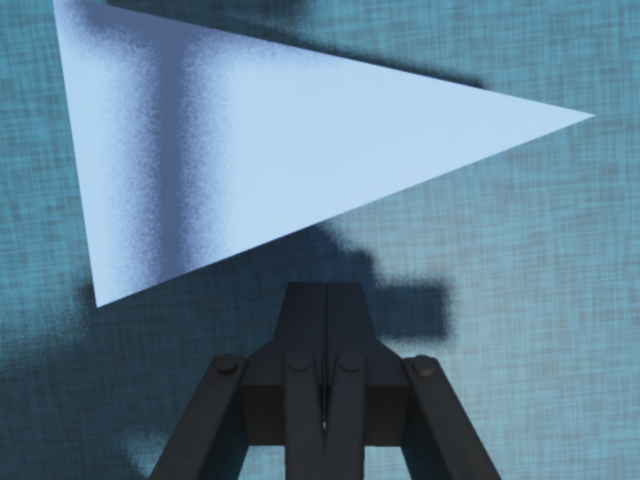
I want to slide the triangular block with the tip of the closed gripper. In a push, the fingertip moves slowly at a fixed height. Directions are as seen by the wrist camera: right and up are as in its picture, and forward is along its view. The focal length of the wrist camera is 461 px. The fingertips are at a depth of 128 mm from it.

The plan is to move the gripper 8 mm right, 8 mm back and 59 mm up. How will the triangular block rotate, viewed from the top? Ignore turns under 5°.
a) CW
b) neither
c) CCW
c

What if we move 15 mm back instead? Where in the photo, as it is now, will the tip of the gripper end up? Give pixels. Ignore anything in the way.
[325, 319]

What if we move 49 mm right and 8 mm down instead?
[499, 339]

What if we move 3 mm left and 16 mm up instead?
[315, 254]
